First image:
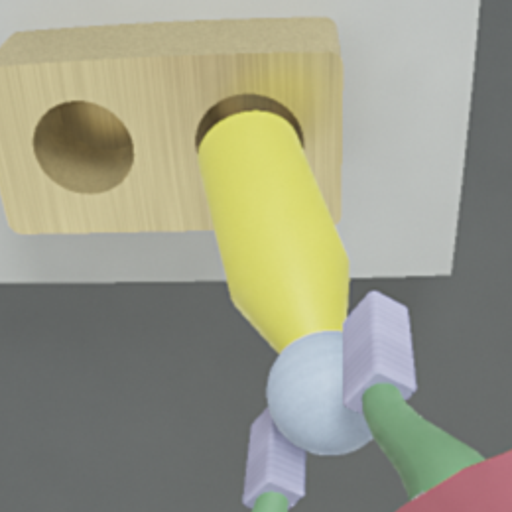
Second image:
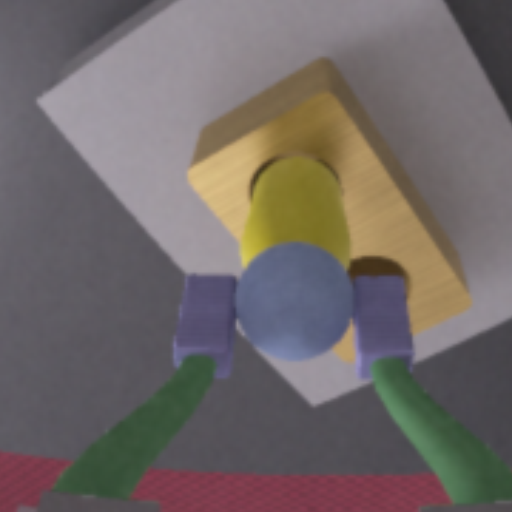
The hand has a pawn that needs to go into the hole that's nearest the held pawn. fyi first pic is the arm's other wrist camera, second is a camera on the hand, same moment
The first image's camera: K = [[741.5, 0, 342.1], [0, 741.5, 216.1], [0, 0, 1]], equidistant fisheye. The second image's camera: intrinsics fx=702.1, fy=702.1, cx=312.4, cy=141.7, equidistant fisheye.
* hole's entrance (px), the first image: (249, 143)
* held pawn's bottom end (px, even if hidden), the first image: (248, 153)
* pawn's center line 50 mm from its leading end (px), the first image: (299, 305)
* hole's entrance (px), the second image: (295, 193)
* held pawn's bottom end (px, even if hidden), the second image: (297, 199)
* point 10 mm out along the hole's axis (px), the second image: (294, 212)
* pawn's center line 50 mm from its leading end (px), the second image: (295, 261)
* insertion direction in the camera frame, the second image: [0.00, -0.47, 0.88]
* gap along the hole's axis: 3.7 mm
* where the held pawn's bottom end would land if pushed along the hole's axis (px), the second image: (297, 192)
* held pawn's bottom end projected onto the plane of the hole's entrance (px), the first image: (249, 146)
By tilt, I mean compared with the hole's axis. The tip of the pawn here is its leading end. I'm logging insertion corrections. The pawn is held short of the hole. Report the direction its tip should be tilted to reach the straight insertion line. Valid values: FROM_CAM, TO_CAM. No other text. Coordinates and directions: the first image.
FROM_CAM
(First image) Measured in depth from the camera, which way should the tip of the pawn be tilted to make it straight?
Away from the camera
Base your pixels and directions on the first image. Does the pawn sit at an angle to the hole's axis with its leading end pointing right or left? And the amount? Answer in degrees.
left, 15 degrees
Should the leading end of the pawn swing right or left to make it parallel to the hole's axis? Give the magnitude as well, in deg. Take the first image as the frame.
right, 15 degrees
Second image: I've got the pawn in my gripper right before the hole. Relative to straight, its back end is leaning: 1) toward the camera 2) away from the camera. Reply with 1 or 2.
1
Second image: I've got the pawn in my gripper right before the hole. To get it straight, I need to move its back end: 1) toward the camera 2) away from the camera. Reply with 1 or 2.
2
